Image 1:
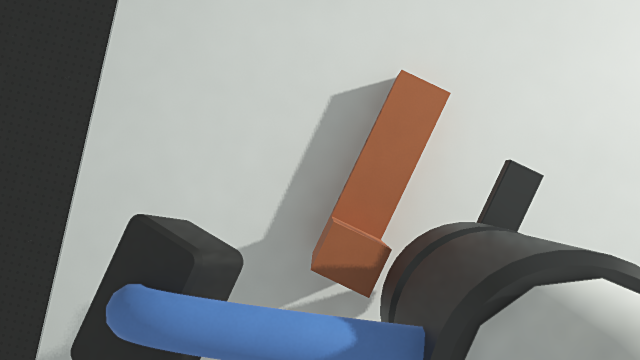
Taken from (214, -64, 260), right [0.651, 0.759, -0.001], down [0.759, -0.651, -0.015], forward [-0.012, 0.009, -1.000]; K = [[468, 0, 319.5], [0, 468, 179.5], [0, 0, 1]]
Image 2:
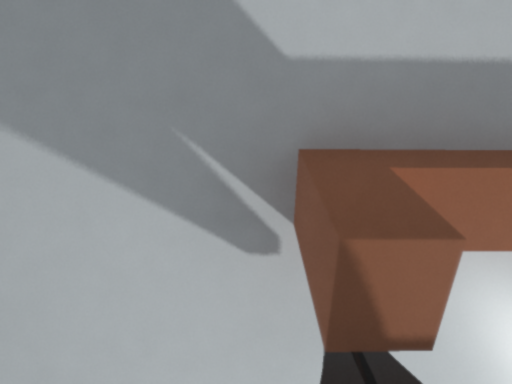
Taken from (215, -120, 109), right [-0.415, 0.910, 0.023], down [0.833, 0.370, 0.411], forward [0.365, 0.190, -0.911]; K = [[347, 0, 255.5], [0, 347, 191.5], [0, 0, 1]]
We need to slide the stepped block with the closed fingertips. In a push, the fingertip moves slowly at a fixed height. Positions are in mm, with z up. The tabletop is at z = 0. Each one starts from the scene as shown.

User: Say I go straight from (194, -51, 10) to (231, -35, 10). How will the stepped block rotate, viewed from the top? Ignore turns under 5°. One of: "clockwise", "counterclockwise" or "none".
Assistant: clockwise

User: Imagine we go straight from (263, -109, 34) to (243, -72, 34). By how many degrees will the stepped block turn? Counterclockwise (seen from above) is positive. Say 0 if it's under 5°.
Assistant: 0

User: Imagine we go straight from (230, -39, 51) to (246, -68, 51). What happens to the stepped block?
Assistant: It slides along with almost no turn.

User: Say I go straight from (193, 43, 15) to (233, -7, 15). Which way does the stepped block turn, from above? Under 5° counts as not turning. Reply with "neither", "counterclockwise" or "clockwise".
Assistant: clockwise

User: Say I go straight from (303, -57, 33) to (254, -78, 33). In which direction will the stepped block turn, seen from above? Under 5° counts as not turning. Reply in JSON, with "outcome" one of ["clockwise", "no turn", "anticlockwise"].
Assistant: {"outcome": "clockwise"}

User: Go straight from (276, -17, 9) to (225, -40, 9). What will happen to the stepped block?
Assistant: It slides, and turns counterclockwise by about 25° (seen from above).

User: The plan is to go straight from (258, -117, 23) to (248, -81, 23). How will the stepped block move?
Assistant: It slides along with almost no turn.

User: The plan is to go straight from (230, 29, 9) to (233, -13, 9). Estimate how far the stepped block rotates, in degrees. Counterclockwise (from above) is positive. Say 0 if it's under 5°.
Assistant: 8

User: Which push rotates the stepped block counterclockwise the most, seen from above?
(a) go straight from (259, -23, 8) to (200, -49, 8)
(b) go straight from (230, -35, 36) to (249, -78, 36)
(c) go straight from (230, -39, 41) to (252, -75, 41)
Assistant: (a)
